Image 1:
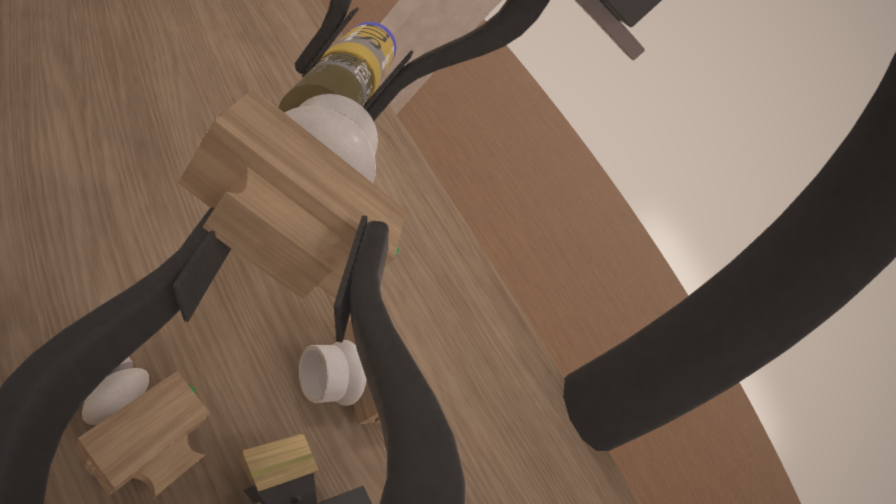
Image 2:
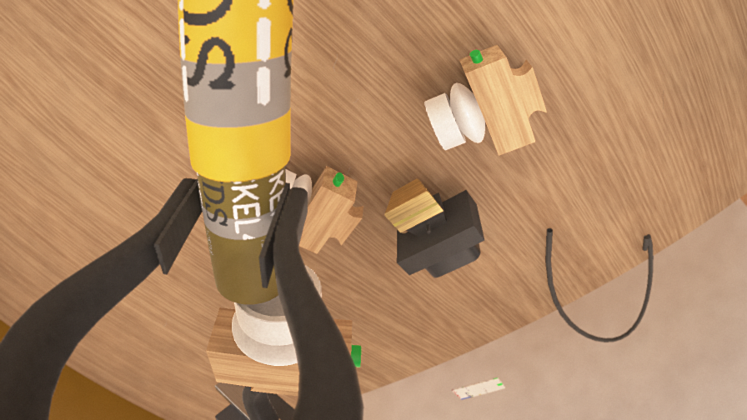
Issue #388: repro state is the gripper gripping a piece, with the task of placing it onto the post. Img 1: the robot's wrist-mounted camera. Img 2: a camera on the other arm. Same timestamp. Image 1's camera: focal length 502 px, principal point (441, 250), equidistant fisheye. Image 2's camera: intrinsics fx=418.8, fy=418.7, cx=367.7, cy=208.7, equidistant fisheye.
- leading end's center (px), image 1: (332, 137)
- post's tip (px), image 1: (312, 120)
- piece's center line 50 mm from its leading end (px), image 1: (276, 229)
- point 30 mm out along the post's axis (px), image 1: (281, 162)
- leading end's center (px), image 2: (276, 287)
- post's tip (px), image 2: (251, 277)
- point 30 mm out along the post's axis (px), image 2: (260, 338)
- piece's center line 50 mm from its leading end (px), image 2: (284, 373)
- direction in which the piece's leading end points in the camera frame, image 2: [0.10, -0.81, -0.57]
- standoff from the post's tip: 2.4 mm
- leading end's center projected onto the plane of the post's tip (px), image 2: (276, 281)
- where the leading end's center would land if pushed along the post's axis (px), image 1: (334, 134)
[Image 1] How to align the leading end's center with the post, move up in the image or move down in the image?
up
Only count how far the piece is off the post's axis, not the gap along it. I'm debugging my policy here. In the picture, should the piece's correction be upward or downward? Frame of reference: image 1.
Upward
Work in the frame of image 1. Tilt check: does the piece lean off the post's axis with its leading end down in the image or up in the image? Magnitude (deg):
up, 1°
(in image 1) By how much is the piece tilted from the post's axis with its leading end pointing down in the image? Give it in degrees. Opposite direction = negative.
-1
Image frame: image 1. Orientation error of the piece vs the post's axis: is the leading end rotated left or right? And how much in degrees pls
right, 1°
